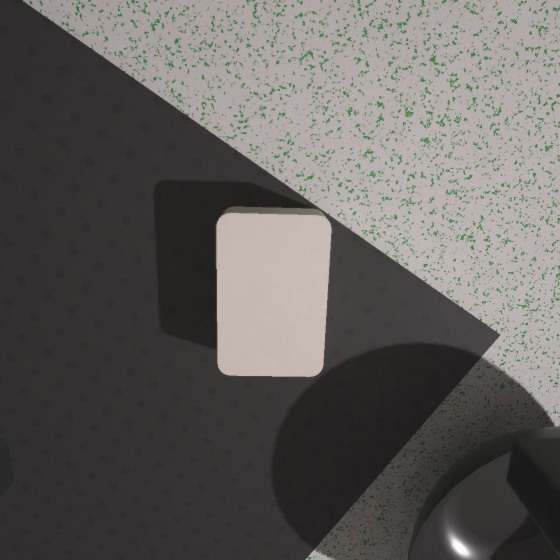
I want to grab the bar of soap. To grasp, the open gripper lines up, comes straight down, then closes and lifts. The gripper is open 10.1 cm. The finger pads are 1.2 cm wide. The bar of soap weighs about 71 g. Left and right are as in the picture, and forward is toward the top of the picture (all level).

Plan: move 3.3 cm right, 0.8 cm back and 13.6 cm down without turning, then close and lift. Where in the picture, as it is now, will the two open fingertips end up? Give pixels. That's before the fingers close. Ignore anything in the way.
(231, 292) and (433, 294)

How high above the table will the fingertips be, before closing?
0.6 cm

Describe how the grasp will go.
A finger hits the bar of soap on the way in.

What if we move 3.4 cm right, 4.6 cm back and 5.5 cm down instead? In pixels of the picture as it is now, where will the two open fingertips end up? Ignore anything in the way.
(219, 464) and (506, 465)

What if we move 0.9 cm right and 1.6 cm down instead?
(89, 414) and (512, 416)
